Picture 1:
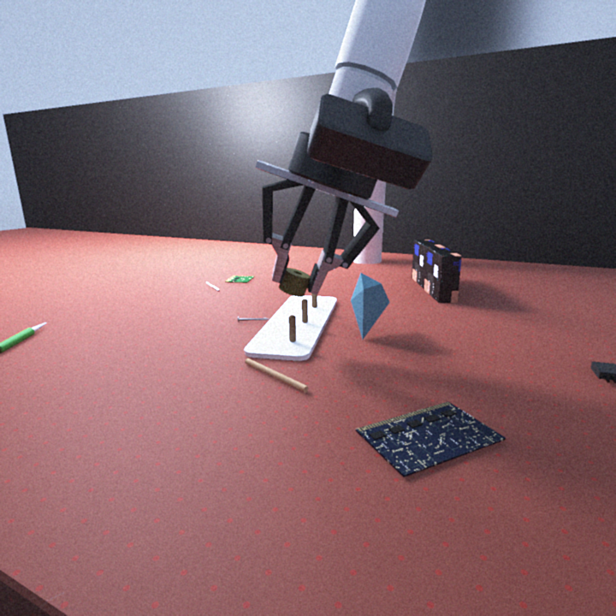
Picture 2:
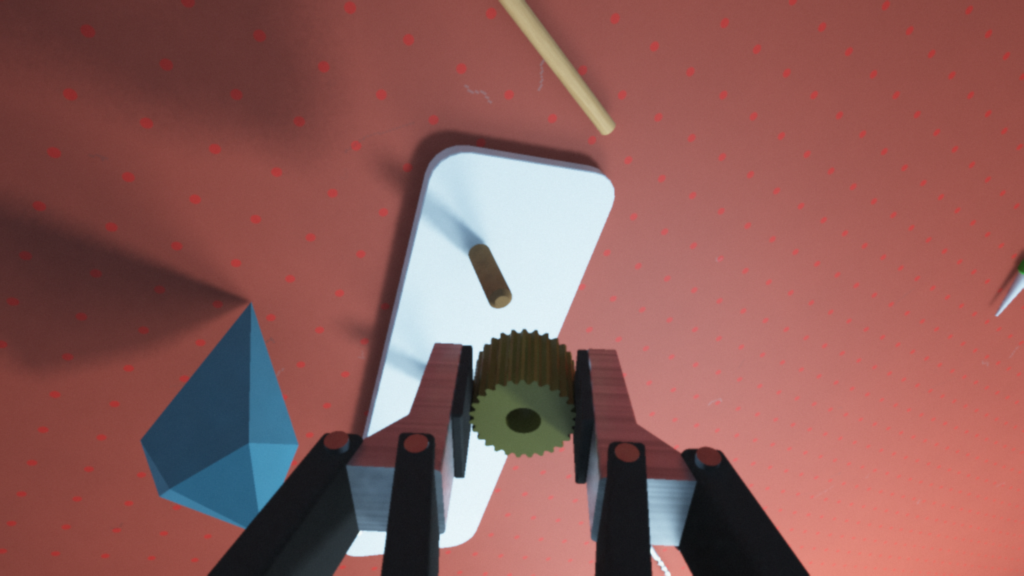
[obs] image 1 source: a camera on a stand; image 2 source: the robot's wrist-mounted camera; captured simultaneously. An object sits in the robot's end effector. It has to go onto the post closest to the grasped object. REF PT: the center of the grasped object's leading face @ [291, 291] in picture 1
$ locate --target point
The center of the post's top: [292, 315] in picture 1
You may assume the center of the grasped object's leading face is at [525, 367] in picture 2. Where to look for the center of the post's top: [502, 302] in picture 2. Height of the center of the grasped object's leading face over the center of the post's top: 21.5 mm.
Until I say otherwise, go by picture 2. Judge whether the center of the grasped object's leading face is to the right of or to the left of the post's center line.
left
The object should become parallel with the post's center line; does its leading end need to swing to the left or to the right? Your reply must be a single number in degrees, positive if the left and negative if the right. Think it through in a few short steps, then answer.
Leading end at [525, 367]
10 mm back along its center line: [524, 394]
If it were straight, that would be at [537, 395]
The difference has a component of 12.1 px to the left
At about 4.11 px/mm, that's 12.1 / 4.11 = 2.9 mm
Its tail end leans asin(2.9 / 10) = 17° that way, so its leading end points to the right
So: 17
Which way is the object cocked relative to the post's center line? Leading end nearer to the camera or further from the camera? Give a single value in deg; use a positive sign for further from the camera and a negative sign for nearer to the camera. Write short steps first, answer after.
Leading end at [525, 367]
10 mm back along its center line: [524, 394]
If it were straight, that would be at [537, 395]
The difference has a component of 4.3 px nearer to the camera
At about 2.66 px/mm, that's 4.3 / 2.66 = 1.6 mm
Its tail end leans asin(1.6 / 10) = 9° that way, so its leading end points further from the camera
So: 9
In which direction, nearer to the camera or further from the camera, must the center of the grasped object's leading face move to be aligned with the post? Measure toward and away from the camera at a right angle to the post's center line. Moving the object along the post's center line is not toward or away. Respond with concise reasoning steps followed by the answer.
Picture 2: leading end at [525, 367], post at [502, 302]
Picture 1: leading end at [291, 291], post at [292, 315]
Let g be the gap along the axis, d the offset away from picture 2's camera, and s the offset to the right in picture 2
s ≈ -1.7 mm
In picture 2 it looks 17.7 mm out along the axis: 0.66 g + 0.75 d + 0.01 s = 17.7
In picture 1 it looks 21.9 mm out along the axis: 0.95 g + 0.29 d - 0.11 s = 21.9
Solving: g = 21.4 mm, d = 4.8 mm
So: nearer
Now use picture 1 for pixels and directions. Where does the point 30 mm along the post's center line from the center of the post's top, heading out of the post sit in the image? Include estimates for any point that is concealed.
[291, 283]
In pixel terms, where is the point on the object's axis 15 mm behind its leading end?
[296, 276]
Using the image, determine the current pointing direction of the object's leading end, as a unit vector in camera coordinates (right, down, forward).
[-0.32, 0.89, 0.31]
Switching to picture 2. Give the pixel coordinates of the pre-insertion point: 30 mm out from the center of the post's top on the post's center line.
[536, 376]
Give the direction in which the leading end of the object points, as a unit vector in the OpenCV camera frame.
[0.04, -0.56, 0.83]
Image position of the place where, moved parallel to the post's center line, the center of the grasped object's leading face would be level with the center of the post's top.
[501, 315]
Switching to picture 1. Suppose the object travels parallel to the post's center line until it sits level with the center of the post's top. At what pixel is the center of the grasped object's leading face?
[291, 313]
